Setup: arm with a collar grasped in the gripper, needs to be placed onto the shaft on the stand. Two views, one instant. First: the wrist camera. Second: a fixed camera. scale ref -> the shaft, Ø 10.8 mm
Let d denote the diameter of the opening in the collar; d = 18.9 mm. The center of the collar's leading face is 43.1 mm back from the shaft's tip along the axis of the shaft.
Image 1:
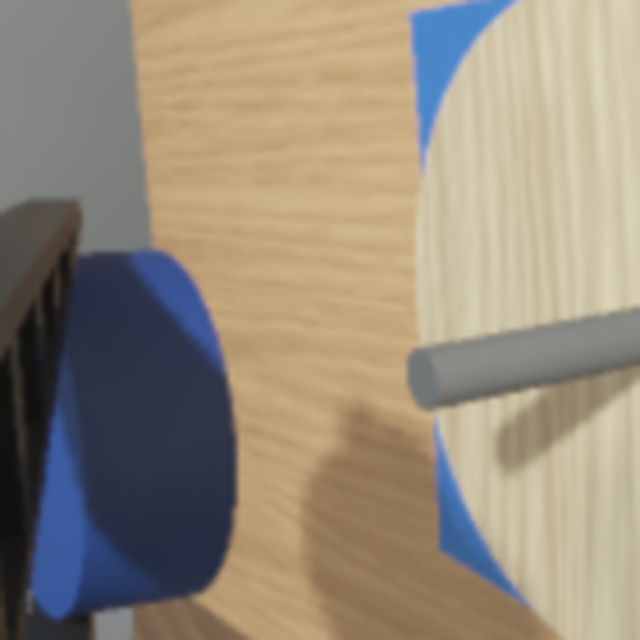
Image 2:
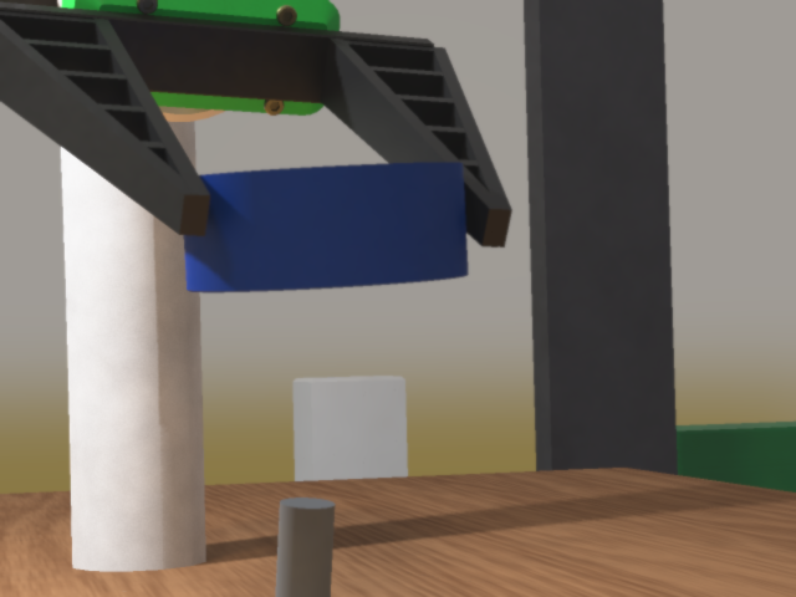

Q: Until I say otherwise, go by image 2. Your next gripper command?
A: Swing the collar's back end 6.0° right, pivoting on its leading end. Then push it straight on.
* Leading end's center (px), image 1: x=165, y=423
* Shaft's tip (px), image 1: x=421, y=379
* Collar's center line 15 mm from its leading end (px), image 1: x=71, y=434
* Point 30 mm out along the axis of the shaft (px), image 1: x=251, y=410
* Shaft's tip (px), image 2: x=307, y=503
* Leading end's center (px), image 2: x=328, y=282
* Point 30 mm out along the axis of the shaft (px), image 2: x=315, y=349
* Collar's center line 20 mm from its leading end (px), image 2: x=322, y=178
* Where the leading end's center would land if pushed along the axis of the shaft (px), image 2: x=317, y=505
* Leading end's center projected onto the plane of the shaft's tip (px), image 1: x=414, y=379
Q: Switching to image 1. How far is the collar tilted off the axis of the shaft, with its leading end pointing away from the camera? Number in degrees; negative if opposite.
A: 5.5
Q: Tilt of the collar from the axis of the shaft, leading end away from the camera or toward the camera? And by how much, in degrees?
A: Away, 5.5°
